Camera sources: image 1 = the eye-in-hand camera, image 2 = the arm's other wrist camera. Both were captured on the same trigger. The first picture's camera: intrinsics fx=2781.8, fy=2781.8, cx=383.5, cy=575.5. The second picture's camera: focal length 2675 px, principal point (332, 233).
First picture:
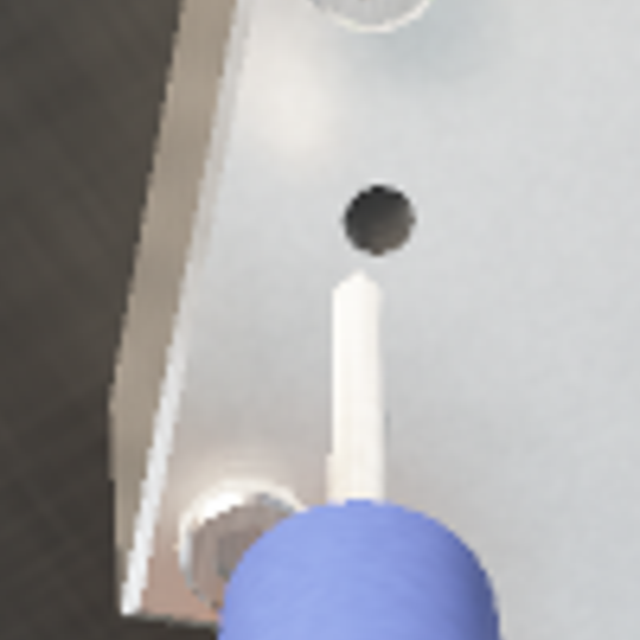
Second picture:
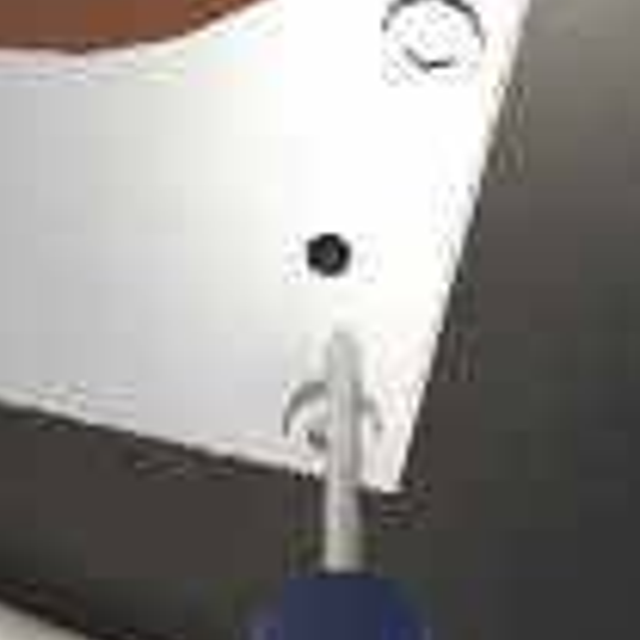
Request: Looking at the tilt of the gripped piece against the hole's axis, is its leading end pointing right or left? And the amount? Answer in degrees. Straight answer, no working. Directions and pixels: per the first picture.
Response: right, 5 degrees
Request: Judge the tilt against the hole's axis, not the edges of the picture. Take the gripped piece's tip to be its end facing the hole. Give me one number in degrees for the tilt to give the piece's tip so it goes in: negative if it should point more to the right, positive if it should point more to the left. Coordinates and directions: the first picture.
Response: +5°
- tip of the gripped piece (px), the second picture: (343, 323)
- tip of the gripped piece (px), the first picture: (358, 276)
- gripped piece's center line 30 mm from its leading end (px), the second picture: (342, 587)
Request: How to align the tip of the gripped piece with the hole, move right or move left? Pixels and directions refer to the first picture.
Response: right
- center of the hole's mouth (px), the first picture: (379, 220)
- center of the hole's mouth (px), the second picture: (328, 255)
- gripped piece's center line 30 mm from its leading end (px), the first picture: (359, 562)
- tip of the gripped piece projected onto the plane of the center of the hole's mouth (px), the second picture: (356, 259)
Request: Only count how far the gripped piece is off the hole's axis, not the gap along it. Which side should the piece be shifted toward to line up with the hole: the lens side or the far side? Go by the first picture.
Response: the far side
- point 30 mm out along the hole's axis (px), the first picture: (460, 461)
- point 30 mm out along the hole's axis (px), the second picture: (275, 497)
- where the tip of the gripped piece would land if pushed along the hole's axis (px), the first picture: (340, 216)
